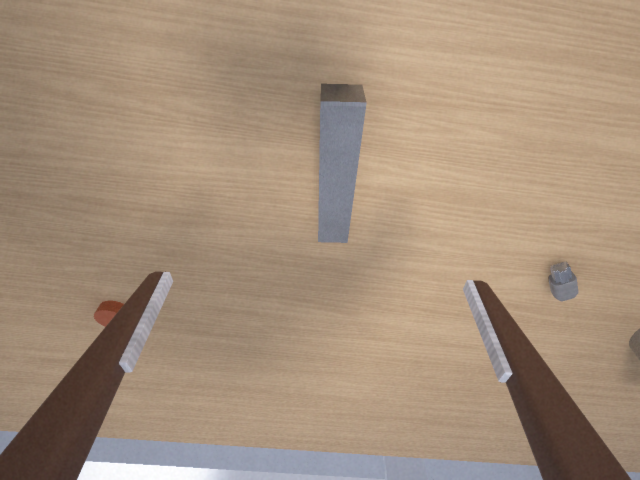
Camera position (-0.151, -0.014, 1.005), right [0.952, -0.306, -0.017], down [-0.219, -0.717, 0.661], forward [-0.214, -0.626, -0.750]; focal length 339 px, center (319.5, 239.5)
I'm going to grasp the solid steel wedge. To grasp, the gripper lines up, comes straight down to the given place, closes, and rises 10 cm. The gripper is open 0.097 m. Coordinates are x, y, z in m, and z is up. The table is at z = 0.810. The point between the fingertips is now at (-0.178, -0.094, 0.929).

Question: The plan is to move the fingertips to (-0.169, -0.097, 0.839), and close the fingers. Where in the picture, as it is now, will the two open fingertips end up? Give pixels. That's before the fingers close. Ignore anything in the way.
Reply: (249, 150) and (431, 155)

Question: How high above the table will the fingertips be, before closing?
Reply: 0.029 m

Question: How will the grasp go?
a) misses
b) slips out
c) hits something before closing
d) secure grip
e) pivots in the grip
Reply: a

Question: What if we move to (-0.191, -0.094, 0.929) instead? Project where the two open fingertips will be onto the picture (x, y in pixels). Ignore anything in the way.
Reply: (139, 283) and (424, 291)

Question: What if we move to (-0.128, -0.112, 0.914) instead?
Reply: (332, 251) and (595, 258)

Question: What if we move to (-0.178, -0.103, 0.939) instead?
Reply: (177, 316) and (474, 324)

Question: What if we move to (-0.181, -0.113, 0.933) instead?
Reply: (193, 320) and (461, 327)

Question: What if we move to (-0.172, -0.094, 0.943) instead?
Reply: (175, 304) and (500, 313)

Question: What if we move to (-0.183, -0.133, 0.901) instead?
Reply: (234, 287) and (440, 293)

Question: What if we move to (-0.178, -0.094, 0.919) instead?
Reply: (182, 253) and (455, 261)

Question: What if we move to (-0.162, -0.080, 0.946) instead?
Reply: (173, 274) and (546, 284)
